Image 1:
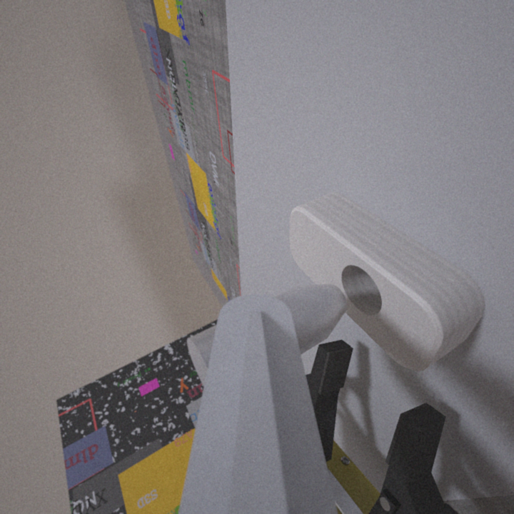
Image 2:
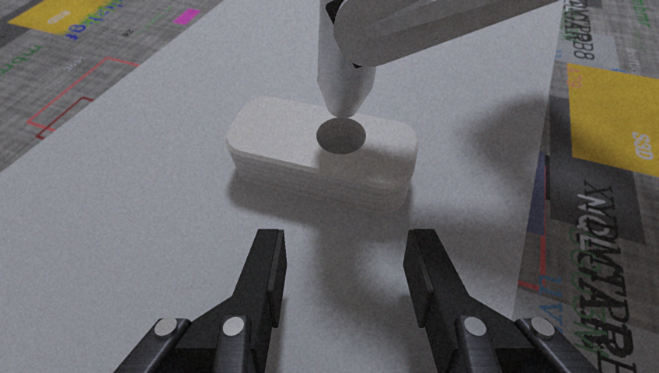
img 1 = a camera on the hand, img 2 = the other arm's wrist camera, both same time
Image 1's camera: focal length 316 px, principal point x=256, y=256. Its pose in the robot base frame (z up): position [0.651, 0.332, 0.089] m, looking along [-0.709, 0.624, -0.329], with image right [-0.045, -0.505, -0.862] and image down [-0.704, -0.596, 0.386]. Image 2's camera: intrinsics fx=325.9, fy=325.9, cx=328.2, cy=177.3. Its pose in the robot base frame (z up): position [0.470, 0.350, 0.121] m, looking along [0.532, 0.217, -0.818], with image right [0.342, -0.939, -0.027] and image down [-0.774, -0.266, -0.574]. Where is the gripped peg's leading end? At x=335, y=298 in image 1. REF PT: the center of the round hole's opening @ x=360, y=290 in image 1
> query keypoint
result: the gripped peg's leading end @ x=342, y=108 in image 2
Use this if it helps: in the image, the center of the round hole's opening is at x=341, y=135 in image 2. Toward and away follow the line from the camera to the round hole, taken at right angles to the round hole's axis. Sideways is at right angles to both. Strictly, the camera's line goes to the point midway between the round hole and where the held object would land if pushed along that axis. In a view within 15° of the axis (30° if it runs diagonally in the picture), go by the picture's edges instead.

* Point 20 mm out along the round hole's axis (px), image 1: x=317, y=313
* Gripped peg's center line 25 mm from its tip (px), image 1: x=278, y=329
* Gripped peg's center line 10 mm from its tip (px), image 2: x=344, y=86
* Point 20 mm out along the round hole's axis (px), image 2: x=341, y=97
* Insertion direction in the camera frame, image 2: [0.03, 0.57, 0.82]
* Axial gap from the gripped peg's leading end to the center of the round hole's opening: 12.1 mm
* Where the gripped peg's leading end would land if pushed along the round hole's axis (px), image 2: x=342, y=130
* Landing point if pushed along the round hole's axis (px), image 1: x=360, y=284
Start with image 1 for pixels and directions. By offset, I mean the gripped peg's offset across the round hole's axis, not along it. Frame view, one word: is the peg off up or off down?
up
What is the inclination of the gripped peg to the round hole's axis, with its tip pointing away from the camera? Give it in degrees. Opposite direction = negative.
7
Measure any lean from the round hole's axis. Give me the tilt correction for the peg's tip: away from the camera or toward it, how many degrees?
Toward the camera, 7°
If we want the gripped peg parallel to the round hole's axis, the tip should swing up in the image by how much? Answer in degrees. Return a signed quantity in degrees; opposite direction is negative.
0
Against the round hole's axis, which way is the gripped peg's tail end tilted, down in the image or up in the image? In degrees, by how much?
0 deg
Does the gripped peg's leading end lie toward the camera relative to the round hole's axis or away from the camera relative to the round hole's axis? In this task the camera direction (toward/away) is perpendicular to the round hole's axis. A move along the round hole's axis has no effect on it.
Toward
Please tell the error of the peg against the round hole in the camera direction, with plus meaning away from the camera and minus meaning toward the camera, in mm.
-2.2 mm
